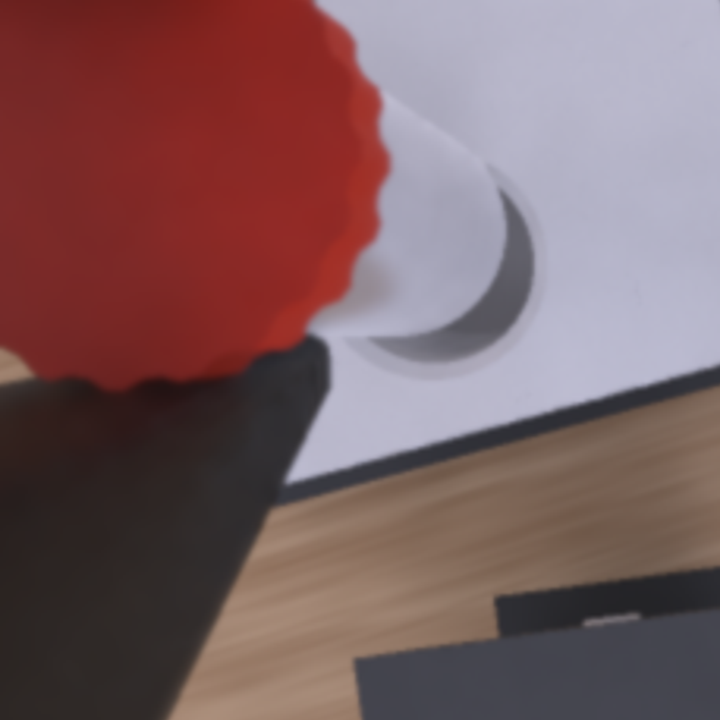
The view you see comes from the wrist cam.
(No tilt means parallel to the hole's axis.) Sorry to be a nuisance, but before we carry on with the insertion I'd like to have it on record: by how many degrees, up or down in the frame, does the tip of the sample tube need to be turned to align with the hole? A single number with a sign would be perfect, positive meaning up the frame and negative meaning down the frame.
+6°

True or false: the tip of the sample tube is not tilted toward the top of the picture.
True

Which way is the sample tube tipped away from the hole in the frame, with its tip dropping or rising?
dropping

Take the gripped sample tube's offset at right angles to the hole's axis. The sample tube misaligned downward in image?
No
